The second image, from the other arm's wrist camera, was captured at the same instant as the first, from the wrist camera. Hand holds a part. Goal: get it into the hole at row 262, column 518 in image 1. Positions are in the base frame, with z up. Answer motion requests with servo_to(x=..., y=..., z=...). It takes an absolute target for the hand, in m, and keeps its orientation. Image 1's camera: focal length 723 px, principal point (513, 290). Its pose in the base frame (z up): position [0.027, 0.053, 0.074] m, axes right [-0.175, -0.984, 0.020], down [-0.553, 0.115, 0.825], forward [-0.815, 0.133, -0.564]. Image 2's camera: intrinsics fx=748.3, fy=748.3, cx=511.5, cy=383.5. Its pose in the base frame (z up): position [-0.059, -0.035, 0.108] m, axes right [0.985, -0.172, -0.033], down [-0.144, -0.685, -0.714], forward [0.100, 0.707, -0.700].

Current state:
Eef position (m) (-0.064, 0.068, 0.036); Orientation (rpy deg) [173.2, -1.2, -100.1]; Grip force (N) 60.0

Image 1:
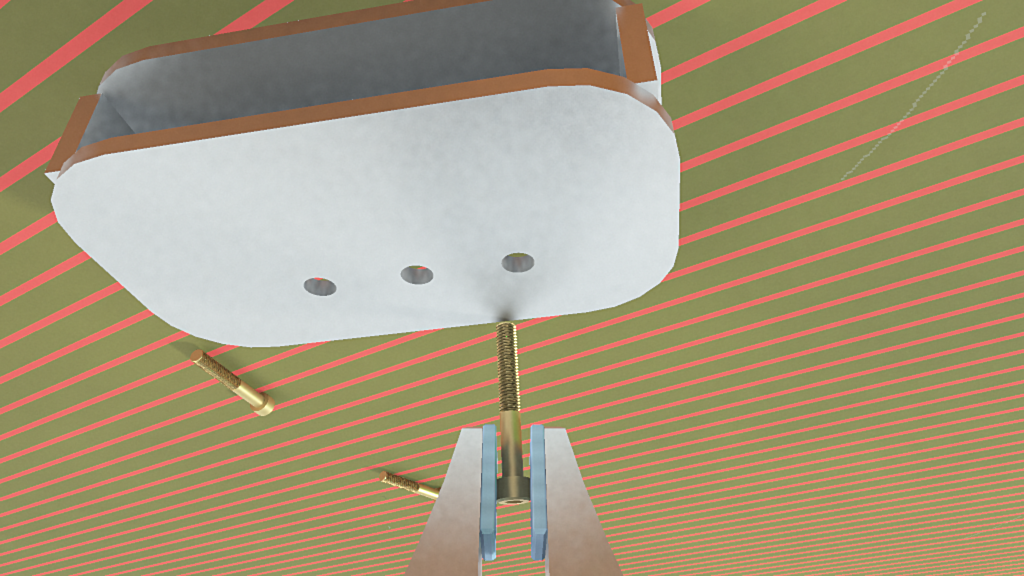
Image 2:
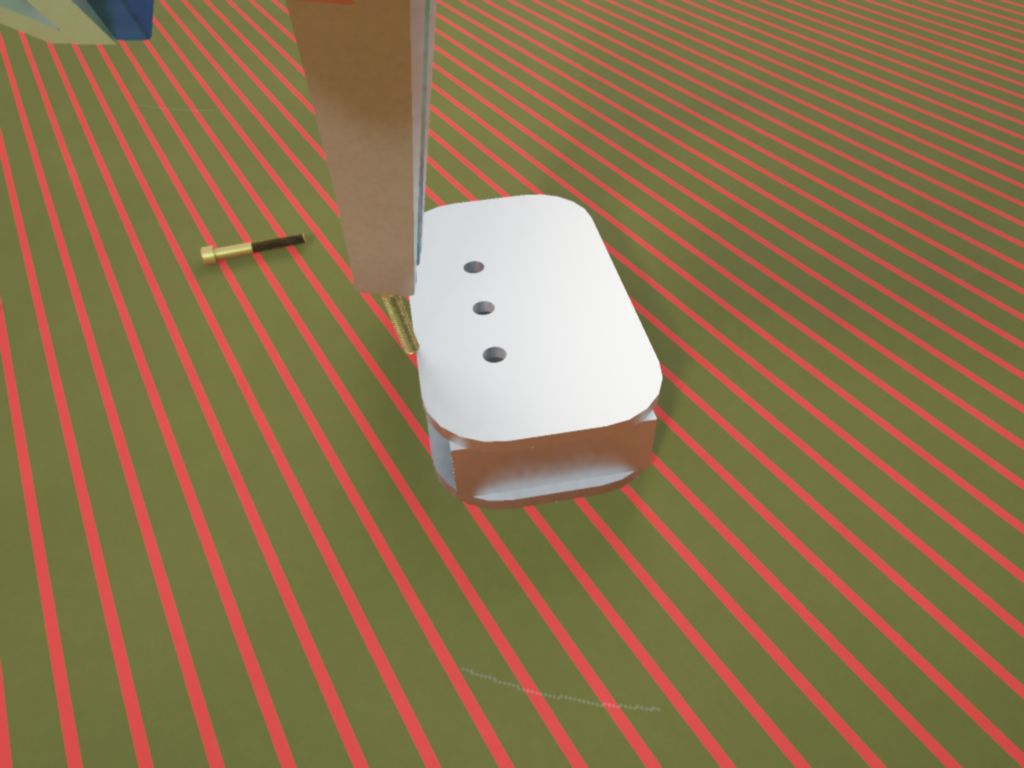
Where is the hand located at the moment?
(-0.064, 0.068, 0.036)
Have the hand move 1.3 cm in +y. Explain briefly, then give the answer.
Now at (-0.064, 0.068, 0.036)
Move by (0.000, 0.013, 0.000)
x: -0.064 + 0.000 = -0.064
y: 0.068 + 0.013 = 0.081
z: 0.036 + 0.000 = 0.036
Answer: servo_to(x=-0.064, y=0.081, z=0.036)
